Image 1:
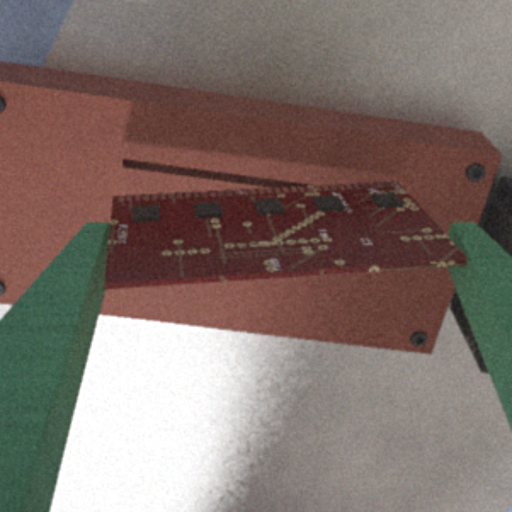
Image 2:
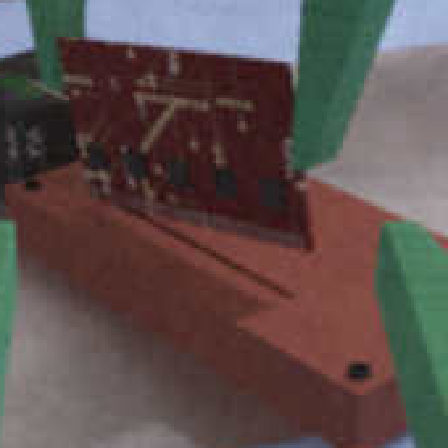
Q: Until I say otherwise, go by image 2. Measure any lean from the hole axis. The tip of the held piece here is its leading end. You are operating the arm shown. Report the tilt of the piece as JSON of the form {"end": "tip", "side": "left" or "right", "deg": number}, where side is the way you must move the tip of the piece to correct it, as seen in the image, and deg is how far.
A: {"end": "tip", "side": "left", "deg": 7}
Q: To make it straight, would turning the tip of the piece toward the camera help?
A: No
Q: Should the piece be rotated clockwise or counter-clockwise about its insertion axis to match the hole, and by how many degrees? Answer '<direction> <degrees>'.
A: clockwise 9
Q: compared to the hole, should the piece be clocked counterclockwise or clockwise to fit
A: clockwise
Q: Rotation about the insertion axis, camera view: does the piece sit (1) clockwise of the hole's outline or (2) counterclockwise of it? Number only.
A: 2
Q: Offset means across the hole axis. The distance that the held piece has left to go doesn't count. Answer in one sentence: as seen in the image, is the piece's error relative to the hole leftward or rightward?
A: Its error is rightward.
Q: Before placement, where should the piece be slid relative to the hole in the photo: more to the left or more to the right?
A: It should be slid more to the left.
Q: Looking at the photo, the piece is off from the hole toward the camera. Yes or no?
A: Yes
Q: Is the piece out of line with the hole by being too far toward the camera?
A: Yes
